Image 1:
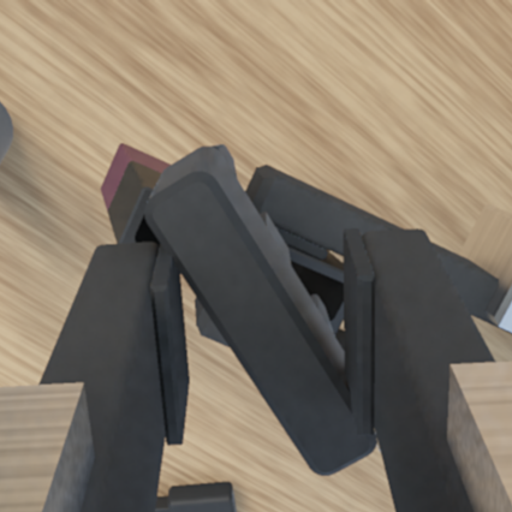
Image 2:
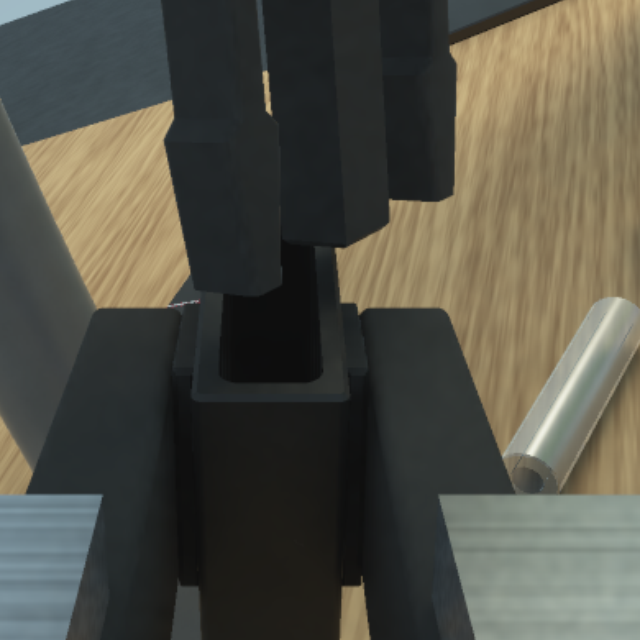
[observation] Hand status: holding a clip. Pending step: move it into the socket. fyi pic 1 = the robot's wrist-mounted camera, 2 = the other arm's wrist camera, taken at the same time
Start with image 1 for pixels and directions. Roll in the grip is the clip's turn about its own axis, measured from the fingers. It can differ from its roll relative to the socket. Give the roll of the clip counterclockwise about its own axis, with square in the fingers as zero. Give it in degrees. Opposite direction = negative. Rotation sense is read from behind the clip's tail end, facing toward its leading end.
28
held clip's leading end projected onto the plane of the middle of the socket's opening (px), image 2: (336, 262)
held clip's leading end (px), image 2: (337, 236)
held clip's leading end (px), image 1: (260, 238)
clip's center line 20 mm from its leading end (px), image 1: (262, 273)
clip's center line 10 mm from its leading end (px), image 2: (328, 110)
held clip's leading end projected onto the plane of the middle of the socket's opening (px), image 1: (257, 234)
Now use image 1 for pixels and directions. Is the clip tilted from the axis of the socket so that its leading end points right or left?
right
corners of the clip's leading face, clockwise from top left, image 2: (190, 289), (397, 190), (456, 193), (257, 297)
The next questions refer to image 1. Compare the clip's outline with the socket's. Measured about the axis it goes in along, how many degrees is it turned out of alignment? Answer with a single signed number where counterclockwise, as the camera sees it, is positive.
-33 degrees
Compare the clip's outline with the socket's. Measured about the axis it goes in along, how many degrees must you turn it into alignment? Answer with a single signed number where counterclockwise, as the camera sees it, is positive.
+33 degrees
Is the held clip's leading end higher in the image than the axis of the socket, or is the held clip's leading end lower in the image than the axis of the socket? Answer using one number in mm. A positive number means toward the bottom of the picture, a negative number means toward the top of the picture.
-5
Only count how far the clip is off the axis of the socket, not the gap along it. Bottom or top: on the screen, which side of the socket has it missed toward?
top
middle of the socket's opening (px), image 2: (270, 264)
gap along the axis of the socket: 2 mm
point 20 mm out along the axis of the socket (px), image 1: (273, 302)
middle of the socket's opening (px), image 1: (245, 265)
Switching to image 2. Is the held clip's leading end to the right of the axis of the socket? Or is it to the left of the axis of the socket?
right
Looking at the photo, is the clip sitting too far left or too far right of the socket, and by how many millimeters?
Too far right, 5 mm
